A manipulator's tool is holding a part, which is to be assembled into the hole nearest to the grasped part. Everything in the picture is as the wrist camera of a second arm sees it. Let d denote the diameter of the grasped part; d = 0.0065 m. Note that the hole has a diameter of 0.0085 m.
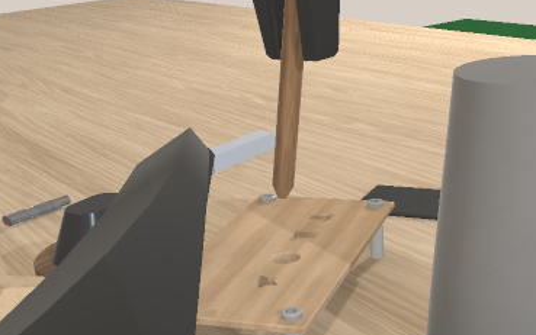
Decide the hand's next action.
Tilt the part's back end 8.2 degrees to the left and 4.0 degrees further from the camera, pivoting on its tip. Shift the part 1.9 mm further from the camera. Then slide it straight in.
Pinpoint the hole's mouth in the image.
[285, 257]
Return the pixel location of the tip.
[282, 196]
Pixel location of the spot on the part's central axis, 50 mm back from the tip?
[294, 29]
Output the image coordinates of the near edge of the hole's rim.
[286, 263]
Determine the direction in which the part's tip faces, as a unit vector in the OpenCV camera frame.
[-0.07, 0.91, 0.42]
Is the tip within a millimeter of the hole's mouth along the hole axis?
no
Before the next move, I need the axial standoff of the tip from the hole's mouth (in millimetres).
20.5 mm
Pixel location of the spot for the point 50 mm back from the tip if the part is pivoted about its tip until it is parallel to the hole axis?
[268, 27]
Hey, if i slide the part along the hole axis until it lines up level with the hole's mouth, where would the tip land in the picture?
[287, 259]
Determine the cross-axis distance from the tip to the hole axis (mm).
2.0 mm
